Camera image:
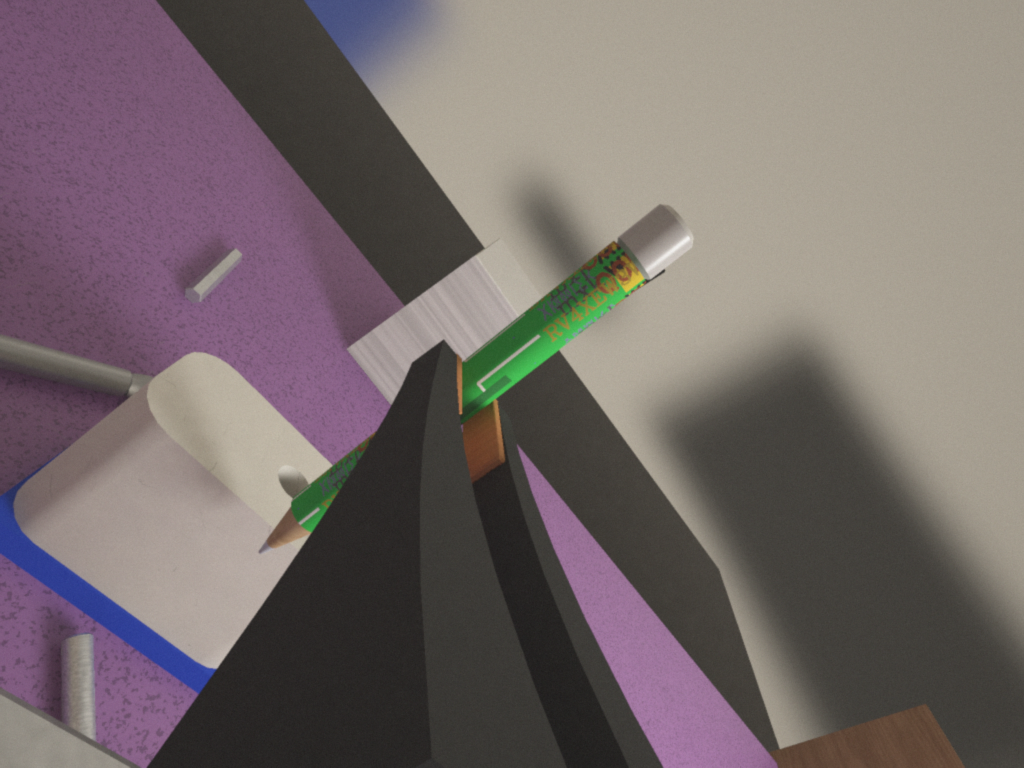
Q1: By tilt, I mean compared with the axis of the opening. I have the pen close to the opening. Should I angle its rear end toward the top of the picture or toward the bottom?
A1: Bottom
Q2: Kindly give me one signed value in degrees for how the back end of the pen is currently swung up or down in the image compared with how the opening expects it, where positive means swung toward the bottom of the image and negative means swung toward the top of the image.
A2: -3°
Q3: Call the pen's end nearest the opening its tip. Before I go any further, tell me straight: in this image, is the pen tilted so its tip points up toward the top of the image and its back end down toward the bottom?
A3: No
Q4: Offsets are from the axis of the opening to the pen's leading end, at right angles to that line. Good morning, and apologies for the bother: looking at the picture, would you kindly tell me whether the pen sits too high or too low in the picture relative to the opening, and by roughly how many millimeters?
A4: Too low, by 9 mm
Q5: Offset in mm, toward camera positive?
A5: 27 mm
